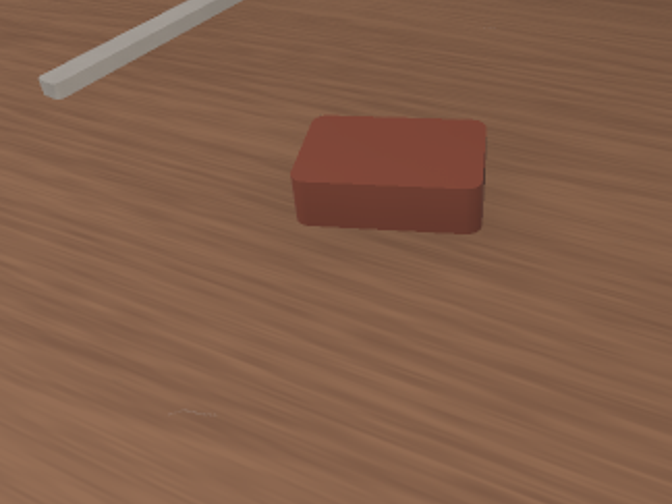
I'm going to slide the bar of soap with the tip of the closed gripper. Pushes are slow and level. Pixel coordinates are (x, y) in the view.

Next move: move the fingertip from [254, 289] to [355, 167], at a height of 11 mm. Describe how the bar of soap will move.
It slides, and turns clockwise by about 35° (seen from above).
